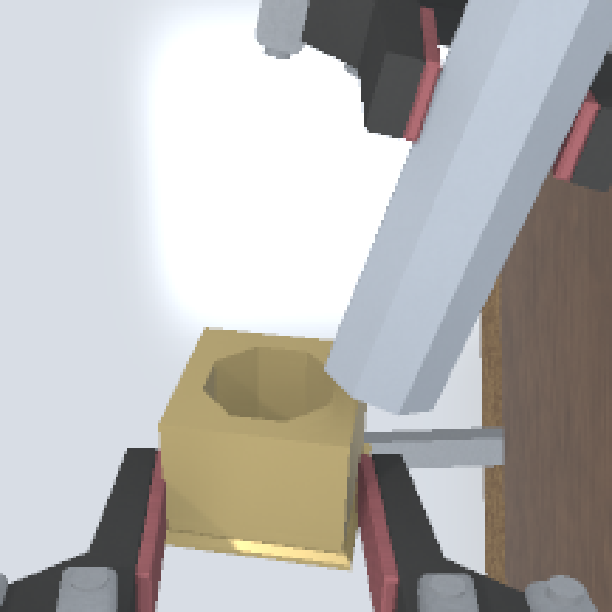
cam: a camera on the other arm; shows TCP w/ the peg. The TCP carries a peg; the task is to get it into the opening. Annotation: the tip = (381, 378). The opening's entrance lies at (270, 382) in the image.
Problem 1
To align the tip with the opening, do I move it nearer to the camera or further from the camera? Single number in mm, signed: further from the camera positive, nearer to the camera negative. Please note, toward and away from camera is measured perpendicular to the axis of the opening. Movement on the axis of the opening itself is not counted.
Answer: 1.9
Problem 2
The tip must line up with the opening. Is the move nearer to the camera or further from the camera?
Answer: Further
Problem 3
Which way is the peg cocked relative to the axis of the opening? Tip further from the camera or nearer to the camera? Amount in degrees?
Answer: 3° nearer
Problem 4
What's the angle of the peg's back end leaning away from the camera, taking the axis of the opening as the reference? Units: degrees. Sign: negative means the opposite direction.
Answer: 3
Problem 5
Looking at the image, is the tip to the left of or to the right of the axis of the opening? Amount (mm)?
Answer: 17.0 mm right
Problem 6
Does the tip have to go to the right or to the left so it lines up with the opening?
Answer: Left
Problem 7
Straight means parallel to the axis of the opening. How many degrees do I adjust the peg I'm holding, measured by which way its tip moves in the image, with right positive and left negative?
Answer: 17°
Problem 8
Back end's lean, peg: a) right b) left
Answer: a
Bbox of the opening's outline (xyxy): [204, 347, 336, 421]
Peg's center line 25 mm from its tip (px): (444, 232)
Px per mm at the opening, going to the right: 6.4
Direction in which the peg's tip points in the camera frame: [-0.29, 0.78, 0.55]
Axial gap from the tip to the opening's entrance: 2.8 mm
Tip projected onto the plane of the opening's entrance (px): (379, 393)
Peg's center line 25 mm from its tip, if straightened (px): (393, 226)
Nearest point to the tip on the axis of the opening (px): (270, 366)
